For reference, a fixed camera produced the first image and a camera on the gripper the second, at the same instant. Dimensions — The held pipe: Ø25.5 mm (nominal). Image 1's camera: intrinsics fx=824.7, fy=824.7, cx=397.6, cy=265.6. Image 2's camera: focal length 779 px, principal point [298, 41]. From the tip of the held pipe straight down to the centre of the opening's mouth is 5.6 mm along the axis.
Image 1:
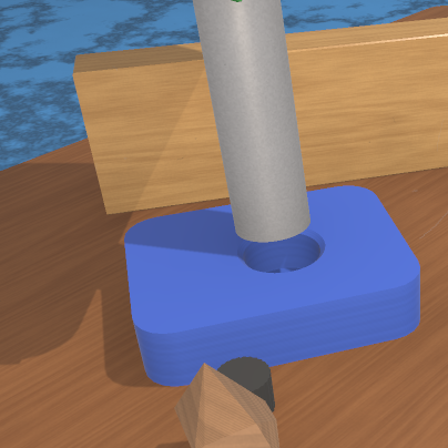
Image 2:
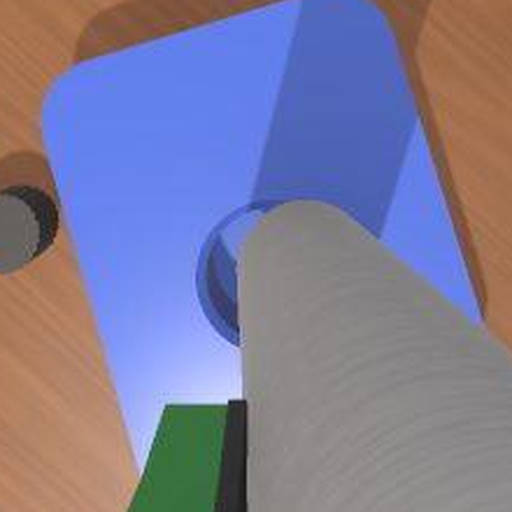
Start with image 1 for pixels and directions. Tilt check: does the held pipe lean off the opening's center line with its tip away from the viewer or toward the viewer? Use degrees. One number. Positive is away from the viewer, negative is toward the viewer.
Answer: -5.3

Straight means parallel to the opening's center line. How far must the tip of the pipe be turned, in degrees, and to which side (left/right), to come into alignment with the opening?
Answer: 2.2 degrees, left

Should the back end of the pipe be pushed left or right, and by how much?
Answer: Right, 2.2°

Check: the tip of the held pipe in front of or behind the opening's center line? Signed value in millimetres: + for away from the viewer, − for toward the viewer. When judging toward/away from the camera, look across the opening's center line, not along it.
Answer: +7

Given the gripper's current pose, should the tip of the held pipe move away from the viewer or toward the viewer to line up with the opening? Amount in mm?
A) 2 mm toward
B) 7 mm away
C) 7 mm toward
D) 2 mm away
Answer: C

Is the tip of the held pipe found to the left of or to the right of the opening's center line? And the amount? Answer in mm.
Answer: left, 2 mm

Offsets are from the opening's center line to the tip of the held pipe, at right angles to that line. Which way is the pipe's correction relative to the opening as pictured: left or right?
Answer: Right
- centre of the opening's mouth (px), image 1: [281, 248]
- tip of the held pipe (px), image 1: [273, 224]
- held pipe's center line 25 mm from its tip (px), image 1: [262, 156]
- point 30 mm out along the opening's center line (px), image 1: [272, 168]
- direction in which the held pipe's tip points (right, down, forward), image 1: [0.07, 0.87, 0.49]
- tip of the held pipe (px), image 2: [305, 269]
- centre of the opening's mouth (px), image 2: [272, 277]
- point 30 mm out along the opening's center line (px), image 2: [267, 328]
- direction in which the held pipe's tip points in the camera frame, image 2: [-0.09, 0.09, 0.99]
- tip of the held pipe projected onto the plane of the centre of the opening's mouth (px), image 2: [305, 262]
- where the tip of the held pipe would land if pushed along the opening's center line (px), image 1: [274, 238]

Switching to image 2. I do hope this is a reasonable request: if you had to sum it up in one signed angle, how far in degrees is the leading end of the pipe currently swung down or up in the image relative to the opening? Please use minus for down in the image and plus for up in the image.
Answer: -3.0°

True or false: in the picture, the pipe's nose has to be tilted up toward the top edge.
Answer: True

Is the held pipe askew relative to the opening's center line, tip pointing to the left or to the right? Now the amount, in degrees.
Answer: left, 4.8°

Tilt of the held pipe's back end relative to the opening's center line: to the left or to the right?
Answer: right

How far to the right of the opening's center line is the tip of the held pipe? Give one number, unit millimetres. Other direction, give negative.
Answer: +6

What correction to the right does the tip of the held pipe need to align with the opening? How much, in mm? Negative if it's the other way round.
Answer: -6
